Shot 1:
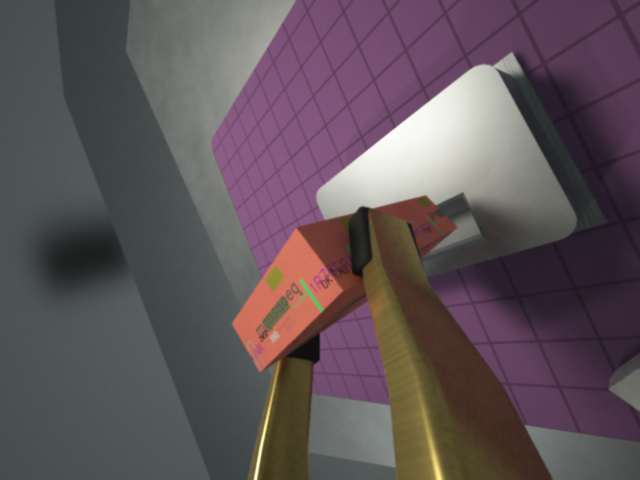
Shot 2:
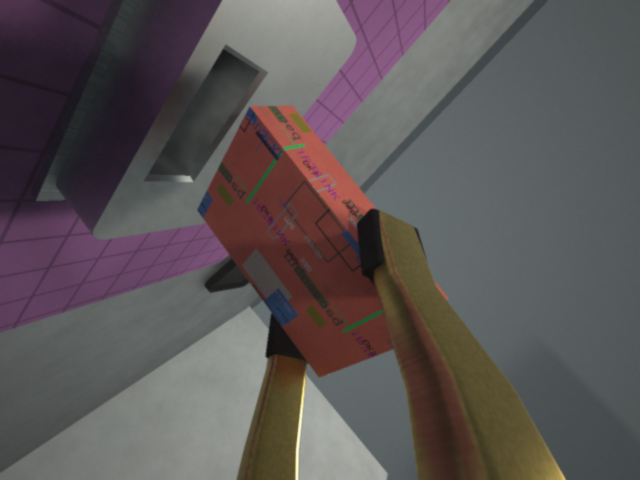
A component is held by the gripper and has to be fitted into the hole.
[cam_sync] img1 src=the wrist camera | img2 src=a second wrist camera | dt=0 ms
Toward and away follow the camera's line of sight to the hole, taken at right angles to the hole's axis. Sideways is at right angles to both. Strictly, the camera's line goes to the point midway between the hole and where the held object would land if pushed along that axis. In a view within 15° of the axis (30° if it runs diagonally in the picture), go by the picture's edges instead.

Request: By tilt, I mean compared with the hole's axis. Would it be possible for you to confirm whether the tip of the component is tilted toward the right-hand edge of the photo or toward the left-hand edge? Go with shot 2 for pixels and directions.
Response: It is tilted toward the right-hand edge.
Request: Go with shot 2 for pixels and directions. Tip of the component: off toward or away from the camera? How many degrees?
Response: Toward, 2°
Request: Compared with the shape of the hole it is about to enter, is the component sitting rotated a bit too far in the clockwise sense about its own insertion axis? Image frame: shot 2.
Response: No
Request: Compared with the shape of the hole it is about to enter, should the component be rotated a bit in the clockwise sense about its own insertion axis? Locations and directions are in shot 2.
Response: Yes
